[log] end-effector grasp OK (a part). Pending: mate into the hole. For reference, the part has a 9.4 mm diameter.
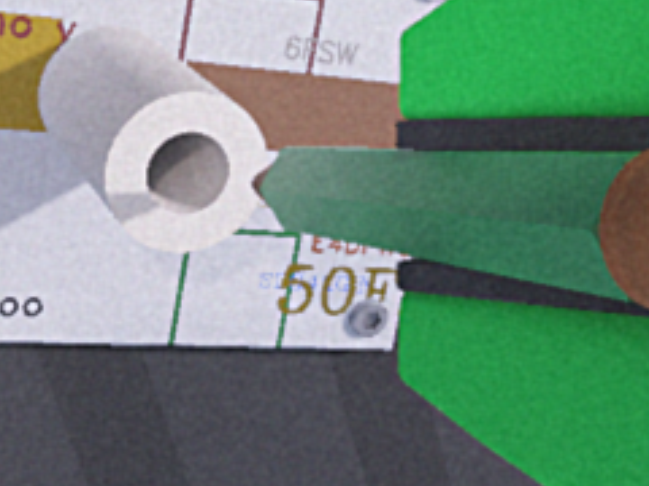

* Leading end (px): (252, 182)
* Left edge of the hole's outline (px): (145, 178)
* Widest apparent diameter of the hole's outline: 87 px
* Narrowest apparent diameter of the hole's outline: 79 px
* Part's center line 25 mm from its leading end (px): (319, 189)
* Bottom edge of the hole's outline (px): (189, 214)
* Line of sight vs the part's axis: 15°
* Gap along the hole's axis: 7 mm
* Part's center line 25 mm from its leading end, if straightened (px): (335, 257)
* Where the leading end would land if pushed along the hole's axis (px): (233, 165)

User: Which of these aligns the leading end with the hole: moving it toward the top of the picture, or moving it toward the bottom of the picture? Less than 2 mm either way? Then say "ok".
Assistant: ok

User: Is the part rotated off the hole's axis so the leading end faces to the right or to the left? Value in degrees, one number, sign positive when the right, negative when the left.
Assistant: 3

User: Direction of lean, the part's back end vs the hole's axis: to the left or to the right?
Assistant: Left

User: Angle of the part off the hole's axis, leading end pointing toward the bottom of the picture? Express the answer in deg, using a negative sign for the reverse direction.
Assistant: 16

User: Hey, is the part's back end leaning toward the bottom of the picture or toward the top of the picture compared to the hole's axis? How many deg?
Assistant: 16° up
